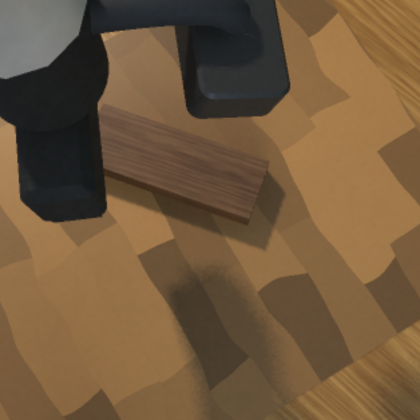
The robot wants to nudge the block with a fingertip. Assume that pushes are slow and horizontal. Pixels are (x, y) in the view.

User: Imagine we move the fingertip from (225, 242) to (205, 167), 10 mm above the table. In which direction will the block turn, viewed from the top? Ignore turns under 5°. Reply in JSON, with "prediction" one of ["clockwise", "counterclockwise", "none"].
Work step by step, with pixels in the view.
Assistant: In the view, it goes mostly up.
The center of mass is at (175, 164).
The push's line passes right of the center of mass.
Pushing up, right of the center of mass, turns it counterclockwise.
Answer: {"prediction": "counterclockwise"}
